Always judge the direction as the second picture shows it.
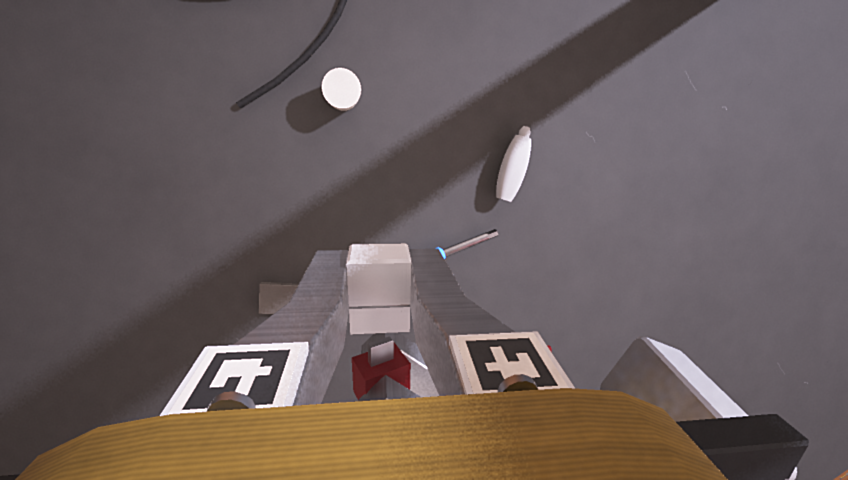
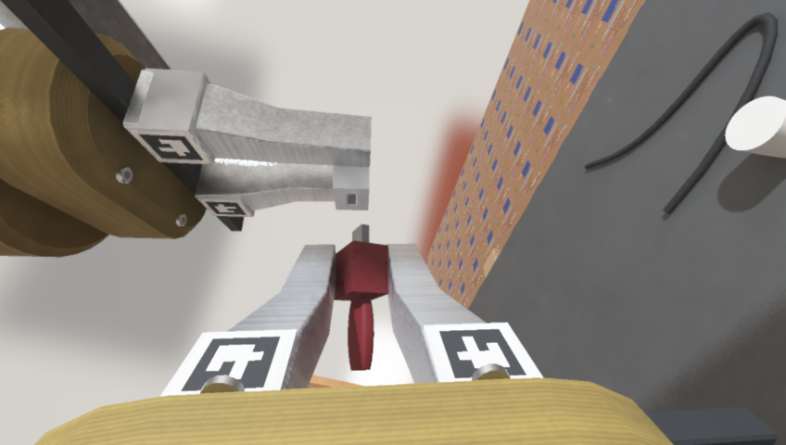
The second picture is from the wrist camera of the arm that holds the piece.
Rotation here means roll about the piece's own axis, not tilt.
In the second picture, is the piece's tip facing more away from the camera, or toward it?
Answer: Away
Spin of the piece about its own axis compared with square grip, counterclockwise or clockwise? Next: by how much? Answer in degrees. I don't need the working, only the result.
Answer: Clockwise, 24 deg
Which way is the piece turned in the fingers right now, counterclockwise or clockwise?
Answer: Clockwise
